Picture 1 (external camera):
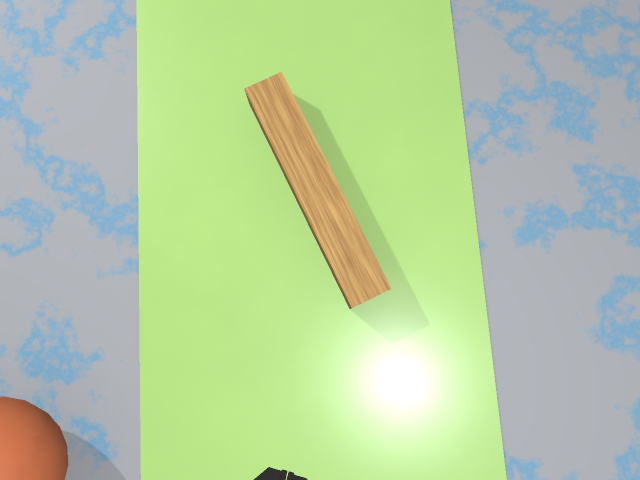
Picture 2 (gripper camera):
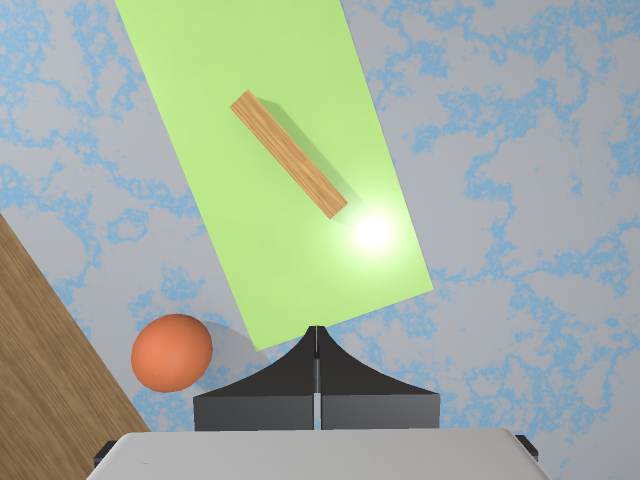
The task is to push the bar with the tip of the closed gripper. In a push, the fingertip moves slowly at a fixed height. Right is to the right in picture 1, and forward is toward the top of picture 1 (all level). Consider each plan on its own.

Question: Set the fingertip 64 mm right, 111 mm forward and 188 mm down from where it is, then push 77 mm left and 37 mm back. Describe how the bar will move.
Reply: It slides, and turns clockwise by about 35° (seen from above).

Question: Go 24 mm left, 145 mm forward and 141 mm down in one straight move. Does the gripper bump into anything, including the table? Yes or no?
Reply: No

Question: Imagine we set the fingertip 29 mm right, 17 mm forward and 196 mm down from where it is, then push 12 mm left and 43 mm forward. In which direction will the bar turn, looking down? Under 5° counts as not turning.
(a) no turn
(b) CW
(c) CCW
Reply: a

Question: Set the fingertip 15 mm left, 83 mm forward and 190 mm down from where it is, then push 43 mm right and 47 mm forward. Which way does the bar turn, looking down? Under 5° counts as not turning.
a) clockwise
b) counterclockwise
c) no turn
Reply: b

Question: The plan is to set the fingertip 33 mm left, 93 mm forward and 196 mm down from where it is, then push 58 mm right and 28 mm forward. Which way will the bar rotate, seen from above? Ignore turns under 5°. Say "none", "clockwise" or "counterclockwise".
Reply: clockwise

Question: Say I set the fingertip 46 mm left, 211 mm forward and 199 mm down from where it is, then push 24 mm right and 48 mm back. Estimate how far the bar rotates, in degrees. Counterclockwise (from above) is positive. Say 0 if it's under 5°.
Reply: 0

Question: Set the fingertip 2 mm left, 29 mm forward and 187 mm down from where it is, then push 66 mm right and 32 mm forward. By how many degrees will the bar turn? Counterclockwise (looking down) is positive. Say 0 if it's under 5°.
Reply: 30

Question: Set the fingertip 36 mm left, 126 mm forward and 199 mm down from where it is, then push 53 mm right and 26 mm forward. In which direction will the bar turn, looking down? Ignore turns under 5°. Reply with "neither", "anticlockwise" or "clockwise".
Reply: clockwise

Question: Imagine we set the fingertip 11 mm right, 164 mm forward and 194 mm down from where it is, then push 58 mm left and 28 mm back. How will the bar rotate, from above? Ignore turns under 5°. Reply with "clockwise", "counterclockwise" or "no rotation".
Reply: counterclockwise

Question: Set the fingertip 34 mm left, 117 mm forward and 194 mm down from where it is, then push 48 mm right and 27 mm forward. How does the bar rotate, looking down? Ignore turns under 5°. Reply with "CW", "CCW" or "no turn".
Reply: CW

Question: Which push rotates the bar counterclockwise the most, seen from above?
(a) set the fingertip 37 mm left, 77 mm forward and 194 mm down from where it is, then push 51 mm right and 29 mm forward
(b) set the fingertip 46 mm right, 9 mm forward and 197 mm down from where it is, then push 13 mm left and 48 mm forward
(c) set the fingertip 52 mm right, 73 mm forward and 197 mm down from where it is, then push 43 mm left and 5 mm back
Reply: (a)

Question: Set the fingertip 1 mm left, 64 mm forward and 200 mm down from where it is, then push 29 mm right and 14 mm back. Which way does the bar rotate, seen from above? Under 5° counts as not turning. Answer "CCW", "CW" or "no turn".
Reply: CCW
